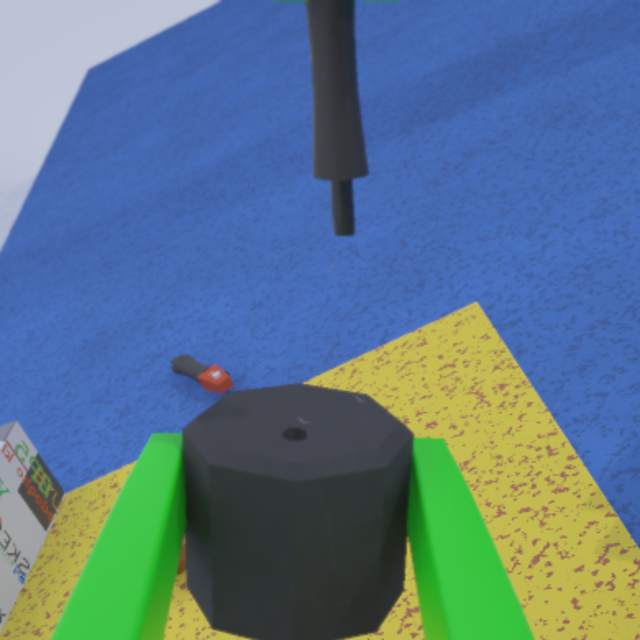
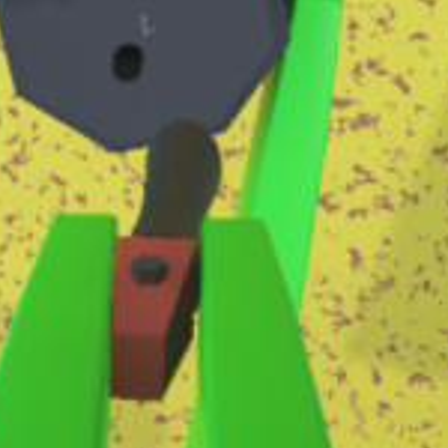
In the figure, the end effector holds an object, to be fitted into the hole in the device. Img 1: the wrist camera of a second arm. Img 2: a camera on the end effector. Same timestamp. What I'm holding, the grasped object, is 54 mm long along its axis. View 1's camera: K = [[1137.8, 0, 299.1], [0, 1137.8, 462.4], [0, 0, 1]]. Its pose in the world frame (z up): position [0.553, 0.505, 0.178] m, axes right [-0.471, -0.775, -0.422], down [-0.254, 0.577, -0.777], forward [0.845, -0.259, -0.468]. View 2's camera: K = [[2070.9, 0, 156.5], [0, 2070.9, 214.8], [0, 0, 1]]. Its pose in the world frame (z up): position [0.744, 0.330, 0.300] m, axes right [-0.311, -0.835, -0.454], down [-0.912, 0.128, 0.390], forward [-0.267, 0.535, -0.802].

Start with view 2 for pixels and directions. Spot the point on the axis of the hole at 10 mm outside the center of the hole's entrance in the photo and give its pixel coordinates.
[126, 94]
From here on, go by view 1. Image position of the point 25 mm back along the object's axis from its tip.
[332, 44]
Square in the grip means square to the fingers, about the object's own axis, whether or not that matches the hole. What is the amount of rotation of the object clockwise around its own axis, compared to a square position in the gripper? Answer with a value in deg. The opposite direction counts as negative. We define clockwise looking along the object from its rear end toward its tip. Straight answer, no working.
0
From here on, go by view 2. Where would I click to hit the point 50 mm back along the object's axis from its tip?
[141, 348]
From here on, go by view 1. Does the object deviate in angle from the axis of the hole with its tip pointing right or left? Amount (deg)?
right, 5 deg
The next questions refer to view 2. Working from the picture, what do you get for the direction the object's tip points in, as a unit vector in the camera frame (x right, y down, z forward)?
[0.09, -0.36, 0.93]
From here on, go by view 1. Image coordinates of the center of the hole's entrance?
[295, 433]
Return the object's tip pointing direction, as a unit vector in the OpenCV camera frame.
[0.08, 0.92, 0.38]
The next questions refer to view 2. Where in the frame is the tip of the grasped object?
[190, 141]
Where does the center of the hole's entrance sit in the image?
[128, 63]
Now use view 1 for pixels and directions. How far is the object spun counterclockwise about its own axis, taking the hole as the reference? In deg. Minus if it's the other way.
9
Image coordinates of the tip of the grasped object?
[344, 233]
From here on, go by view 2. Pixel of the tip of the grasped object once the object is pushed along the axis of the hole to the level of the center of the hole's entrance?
[188, 44]
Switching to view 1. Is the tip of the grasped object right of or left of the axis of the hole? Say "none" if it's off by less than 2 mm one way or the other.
right
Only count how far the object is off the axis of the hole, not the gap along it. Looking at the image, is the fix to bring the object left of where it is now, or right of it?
The fix is to bring it left.
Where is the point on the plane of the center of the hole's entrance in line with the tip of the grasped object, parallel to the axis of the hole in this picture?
[337, 425]
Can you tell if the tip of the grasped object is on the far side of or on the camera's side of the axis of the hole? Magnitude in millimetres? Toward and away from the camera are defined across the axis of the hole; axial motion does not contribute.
far side, 4 mm
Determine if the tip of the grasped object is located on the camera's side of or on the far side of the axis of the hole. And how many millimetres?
far side, 4 mm
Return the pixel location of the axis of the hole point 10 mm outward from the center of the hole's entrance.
[296, 370]
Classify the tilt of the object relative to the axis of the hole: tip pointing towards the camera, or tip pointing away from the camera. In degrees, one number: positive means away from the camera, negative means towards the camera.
-2
